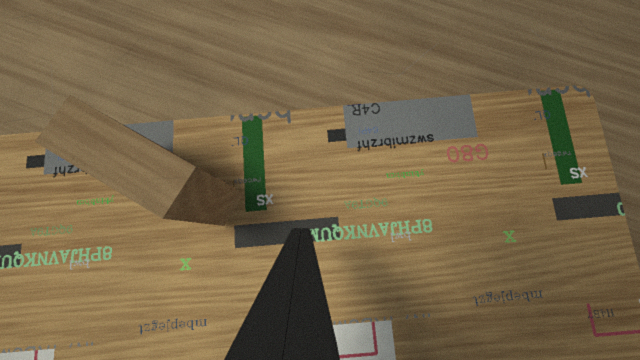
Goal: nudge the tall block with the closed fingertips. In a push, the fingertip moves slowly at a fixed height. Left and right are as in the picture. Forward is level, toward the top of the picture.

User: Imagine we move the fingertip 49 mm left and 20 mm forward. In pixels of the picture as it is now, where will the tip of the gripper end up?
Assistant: (185, 185)

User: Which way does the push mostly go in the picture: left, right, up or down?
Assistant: left

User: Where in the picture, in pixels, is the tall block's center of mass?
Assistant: (161, 173)

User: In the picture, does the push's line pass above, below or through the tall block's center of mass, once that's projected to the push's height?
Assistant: Through it

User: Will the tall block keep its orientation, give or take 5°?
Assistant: Yes.
